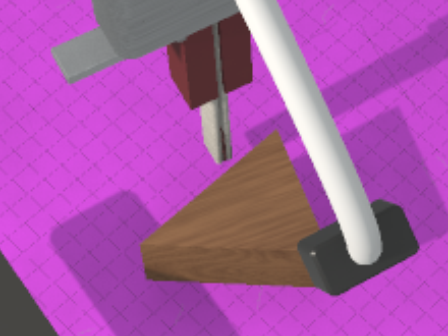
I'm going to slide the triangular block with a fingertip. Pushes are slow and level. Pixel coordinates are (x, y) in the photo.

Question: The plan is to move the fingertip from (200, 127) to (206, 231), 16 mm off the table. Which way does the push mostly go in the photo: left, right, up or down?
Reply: down

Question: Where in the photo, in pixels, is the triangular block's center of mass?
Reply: (250, 226)

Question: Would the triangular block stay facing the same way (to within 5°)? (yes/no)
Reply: no
